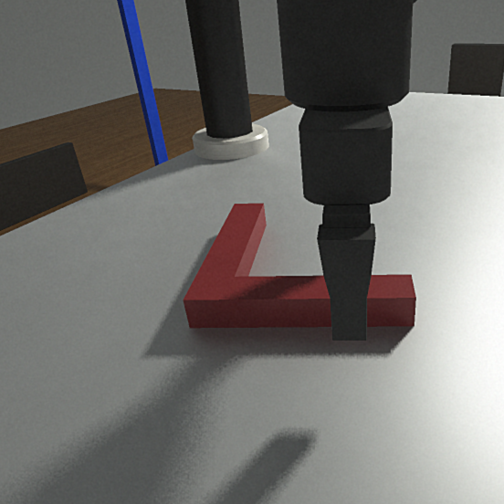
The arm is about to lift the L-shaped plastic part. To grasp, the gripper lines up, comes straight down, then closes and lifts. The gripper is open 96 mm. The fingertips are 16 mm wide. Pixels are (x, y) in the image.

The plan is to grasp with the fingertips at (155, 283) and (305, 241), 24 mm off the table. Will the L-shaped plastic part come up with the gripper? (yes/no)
no
